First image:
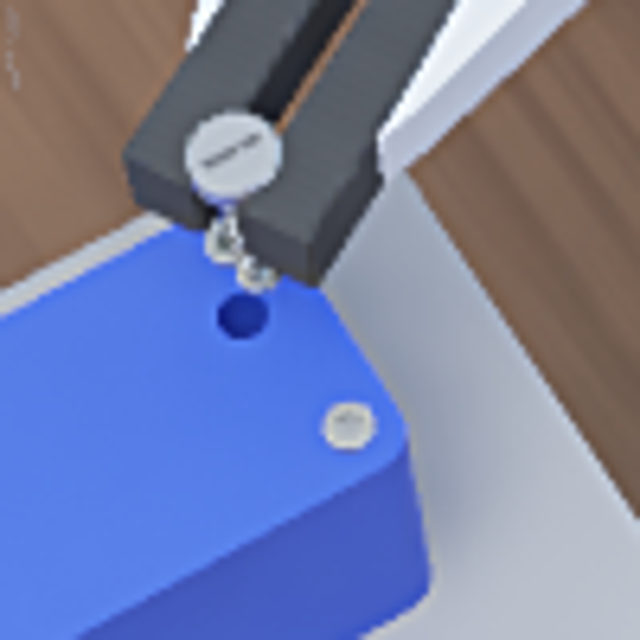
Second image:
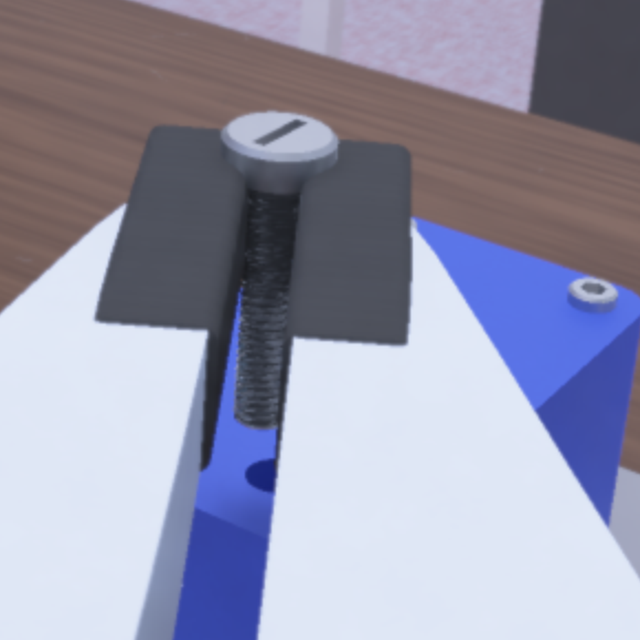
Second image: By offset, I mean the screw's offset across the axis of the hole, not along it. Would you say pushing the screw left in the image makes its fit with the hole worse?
Yes
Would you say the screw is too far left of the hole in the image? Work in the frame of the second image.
Yes
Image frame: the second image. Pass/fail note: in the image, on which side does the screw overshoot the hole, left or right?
Left
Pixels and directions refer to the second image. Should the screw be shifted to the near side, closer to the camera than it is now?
No
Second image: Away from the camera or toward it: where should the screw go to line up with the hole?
Away from it
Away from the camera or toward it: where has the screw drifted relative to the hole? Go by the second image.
Toward it
